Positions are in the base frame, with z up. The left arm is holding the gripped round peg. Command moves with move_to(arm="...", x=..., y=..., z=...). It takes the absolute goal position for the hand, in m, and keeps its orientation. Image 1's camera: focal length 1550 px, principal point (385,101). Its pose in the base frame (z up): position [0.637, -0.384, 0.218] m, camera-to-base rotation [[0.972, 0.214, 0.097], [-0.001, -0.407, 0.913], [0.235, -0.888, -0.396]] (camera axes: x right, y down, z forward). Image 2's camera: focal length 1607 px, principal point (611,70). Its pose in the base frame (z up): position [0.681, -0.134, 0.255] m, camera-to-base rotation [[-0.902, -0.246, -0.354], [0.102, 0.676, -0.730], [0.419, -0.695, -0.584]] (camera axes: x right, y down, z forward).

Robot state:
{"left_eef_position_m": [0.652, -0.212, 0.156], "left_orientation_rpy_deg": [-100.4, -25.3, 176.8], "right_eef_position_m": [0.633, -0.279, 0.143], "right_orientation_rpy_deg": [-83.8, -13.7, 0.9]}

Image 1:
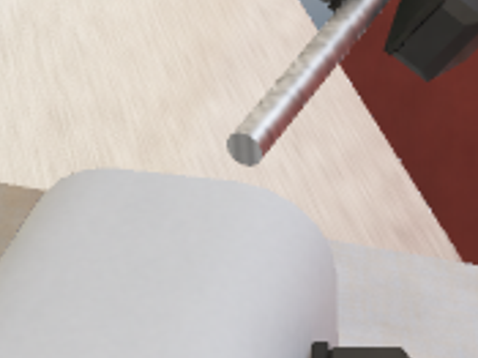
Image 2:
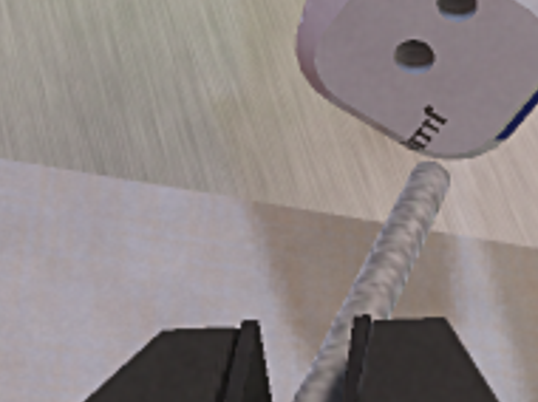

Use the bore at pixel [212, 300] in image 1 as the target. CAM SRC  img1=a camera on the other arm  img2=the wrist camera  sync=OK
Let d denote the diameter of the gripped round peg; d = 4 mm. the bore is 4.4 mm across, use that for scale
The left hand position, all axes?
[0.652, -0.212, 0.156]
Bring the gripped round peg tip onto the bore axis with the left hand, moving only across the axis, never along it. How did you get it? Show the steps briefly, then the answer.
Now at [0.652, -0.212, 0.156]
Move by [0.003, 0.000, -0.001]
x: 0.652 + 0.003 = 0.655
y: -0.212 + 0.000 = -0.212
z: 0.156 - 0.001 = 0.155
Answer: move_to(arm="left", x=0.655, y=-0.212, z=0.155)
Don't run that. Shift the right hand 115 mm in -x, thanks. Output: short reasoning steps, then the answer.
Now at [0.633, -0.279, 0.143]
Move by [-0.115, 0.000, 0.000]
x: 0.633 - 0.115 = 0.518
y: -0.279 + 0.000 = -0.279
z: 0.143 + 0.000 = 0.143
Answer: move_to(arm="right", x=0.518, y=-0.279, z=0.143)
